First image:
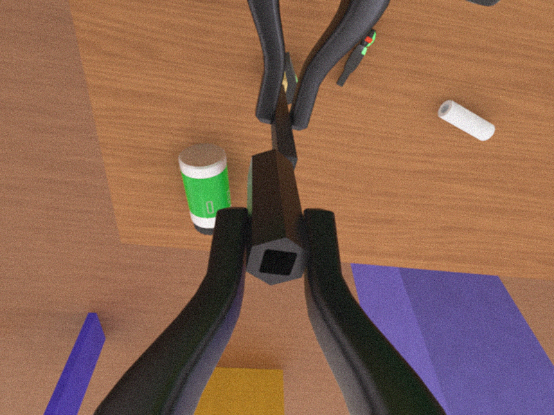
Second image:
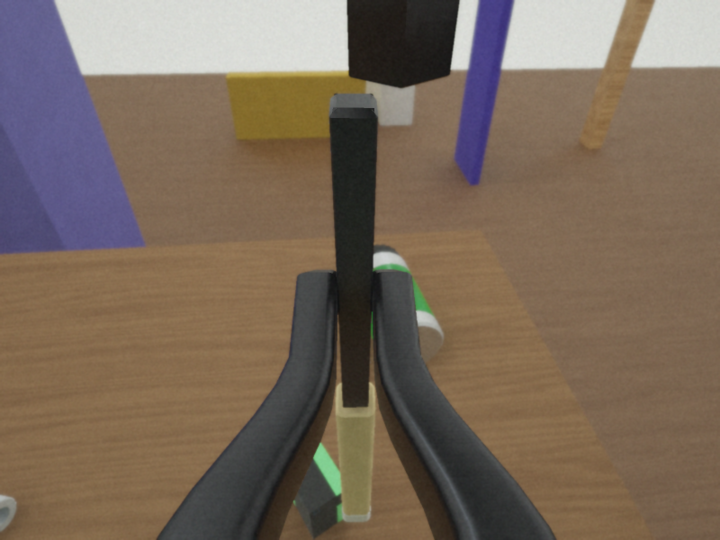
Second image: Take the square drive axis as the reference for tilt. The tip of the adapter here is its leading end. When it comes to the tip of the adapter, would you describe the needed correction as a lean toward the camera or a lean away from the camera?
Toward
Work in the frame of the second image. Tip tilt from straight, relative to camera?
2° away from the camera.
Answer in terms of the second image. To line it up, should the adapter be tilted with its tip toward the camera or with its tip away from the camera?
Tilt it 2° with its tip toward the camera.
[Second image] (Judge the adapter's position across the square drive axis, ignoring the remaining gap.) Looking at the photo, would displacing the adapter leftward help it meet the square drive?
Yes
